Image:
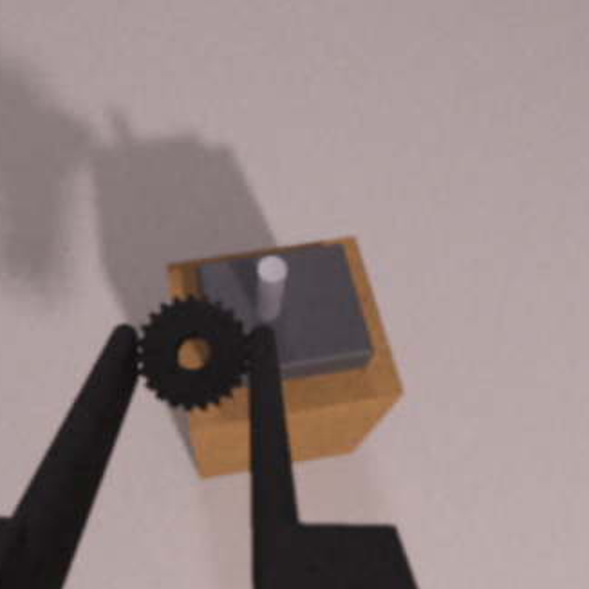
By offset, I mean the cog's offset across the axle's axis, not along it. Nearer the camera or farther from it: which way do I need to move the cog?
Farther from it.
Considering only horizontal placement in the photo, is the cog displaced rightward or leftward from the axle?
It's displaced leftward.
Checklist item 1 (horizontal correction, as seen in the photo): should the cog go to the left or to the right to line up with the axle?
Right
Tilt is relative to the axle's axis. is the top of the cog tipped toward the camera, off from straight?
yes
